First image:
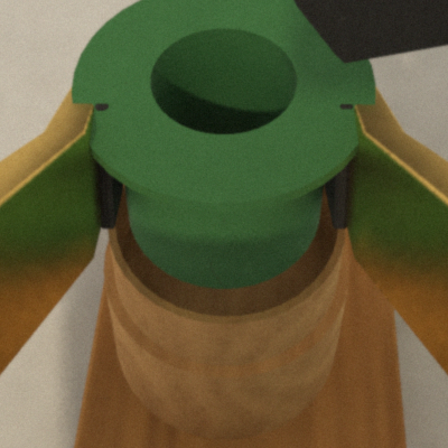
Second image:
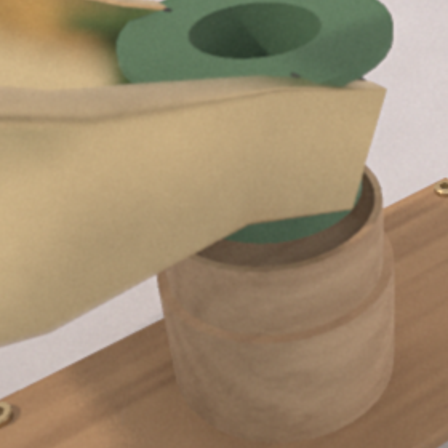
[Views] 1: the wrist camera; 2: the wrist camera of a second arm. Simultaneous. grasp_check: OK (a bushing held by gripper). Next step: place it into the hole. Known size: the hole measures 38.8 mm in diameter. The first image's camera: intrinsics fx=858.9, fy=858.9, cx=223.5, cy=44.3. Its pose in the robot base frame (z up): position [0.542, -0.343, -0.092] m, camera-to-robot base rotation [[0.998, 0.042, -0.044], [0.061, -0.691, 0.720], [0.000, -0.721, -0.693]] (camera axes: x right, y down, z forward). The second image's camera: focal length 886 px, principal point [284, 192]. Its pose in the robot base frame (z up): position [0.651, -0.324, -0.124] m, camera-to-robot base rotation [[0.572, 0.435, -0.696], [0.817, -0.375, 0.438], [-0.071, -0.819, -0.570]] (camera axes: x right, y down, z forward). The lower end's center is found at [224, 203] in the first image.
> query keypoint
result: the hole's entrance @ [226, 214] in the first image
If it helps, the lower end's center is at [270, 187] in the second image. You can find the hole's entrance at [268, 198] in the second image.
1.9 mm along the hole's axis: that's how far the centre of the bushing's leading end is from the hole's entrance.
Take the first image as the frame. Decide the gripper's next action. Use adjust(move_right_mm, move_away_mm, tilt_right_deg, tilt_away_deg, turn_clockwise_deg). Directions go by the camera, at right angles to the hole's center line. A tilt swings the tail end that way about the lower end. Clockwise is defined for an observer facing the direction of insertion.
adjust(0.4, -1.0, 0, 0, 0)
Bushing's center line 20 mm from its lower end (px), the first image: [223, 127]
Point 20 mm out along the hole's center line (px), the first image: [227, 140]
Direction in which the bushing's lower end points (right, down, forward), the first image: [0.00, 0.72, 0.69]
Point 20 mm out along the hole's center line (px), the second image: [259, 103]
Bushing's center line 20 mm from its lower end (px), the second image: [260, 90]
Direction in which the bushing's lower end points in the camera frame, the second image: [0.07, 0.82, 0.57]
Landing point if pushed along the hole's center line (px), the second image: [271, 195]
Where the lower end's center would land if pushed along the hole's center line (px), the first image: [224, 209]
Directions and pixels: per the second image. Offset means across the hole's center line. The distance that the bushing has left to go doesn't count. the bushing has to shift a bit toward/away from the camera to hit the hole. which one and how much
toward, 0.9 mm
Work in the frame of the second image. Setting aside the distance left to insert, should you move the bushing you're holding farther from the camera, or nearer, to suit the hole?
Nearer
